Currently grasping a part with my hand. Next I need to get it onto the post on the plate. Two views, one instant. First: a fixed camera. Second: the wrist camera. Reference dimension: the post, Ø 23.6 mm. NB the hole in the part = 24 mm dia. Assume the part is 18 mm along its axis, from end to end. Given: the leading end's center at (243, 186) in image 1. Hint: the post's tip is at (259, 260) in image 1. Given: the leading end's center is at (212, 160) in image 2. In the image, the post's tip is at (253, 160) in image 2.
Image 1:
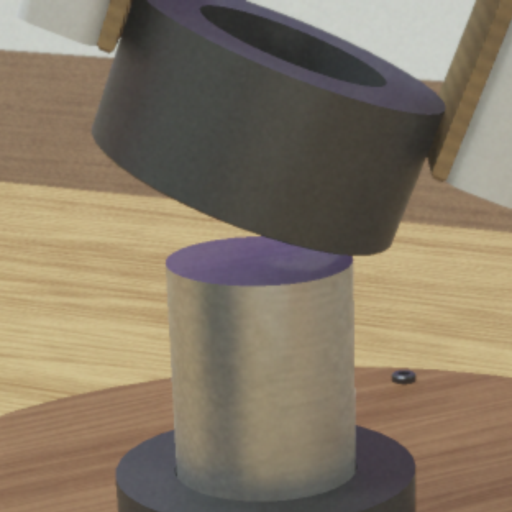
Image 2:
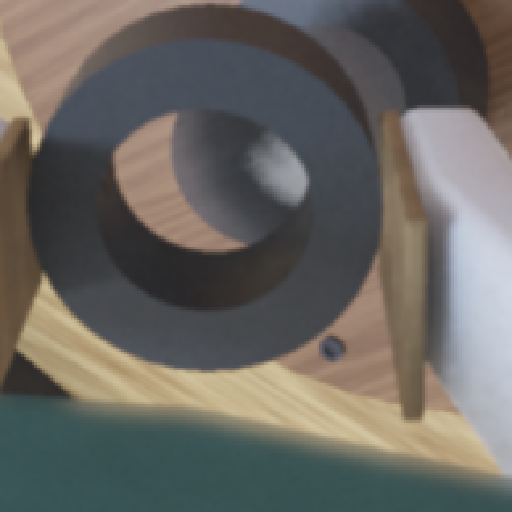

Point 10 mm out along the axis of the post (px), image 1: (257, 180)
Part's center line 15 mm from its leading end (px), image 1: (285, 71)
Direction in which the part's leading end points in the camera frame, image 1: [-0.37, 0.84, 0.41]
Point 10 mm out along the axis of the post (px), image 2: (221, 183)
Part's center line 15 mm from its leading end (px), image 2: (206, 202)
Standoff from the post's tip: 8.7 mm
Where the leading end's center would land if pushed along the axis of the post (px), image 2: (240, 141)
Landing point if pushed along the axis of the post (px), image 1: (246, 255)
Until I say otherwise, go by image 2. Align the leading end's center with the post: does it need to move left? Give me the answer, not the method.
No
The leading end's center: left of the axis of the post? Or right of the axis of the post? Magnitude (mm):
Left, 1.8 mm
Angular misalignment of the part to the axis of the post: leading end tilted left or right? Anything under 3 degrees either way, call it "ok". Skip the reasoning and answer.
Left
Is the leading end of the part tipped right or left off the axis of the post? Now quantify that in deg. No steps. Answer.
Left, 21 degrees
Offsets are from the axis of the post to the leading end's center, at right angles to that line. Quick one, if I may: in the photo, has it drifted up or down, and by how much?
Up, 2.4 mm
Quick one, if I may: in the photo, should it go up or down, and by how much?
Down, 2.4 mm
